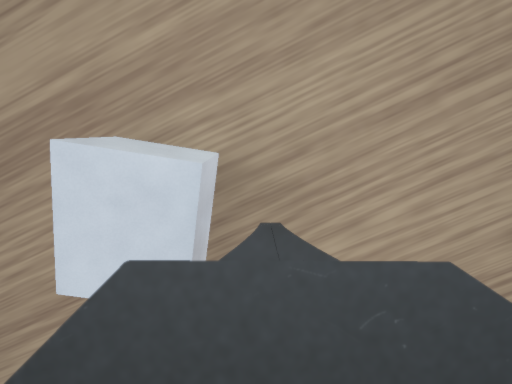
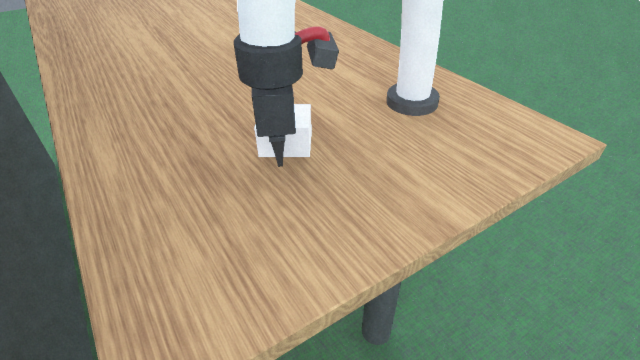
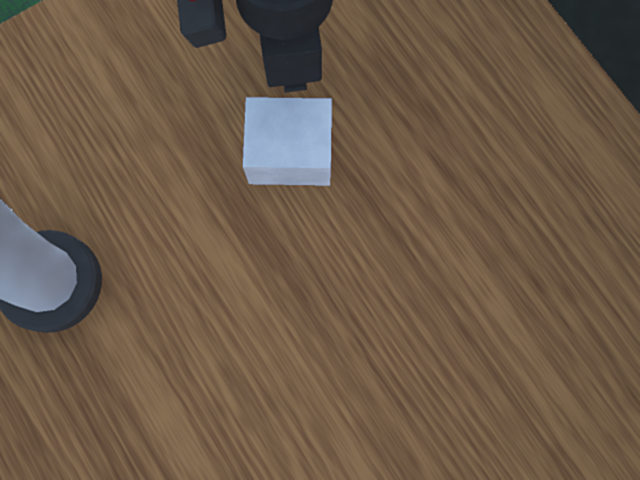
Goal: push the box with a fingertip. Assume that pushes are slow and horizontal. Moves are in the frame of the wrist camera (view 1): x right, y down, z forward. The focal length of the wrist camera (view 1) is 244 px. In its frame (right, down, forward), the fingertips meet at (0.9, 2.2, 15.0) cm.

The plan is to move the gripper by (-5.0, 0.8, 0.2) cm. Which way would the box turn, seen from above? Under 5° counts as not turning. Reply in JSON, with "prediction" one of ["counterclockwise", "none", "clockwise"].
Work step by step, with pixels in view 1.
The push goes from (270, 227) to (190, 240).
In view 1, it goes mostly left.
The center of mass is at (147, 214). Projected to the push's height, it's at (154, 209).
The push's line passes below the center of mass.
Pushing left, below the center of mass, turns it clockwise.
Answer: {"prediction": "clockwise"}
